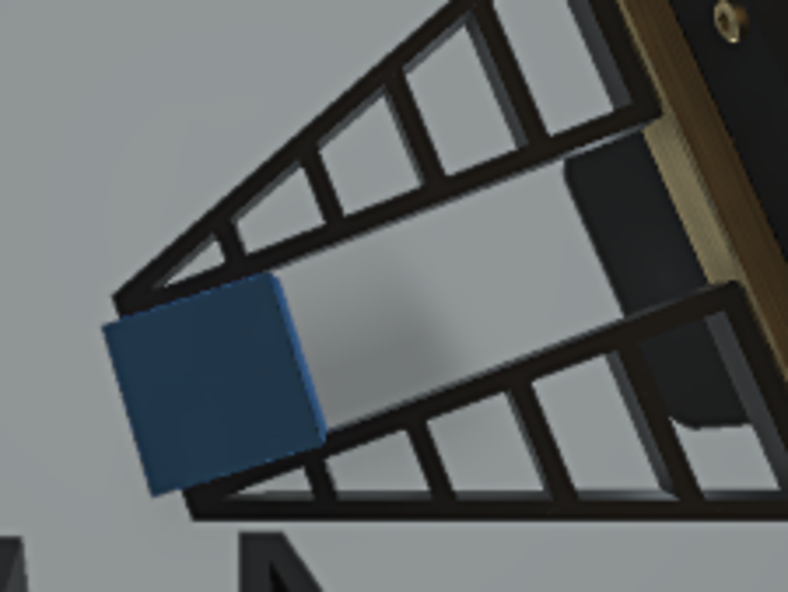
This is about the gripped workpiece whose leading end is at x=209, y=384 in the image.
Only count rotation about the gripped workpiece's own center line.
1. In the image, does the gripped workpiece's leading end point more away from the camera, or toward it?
Toward
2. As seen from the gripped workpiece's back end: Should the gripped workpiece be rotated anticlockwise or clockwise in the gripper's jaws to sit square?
Clockwise
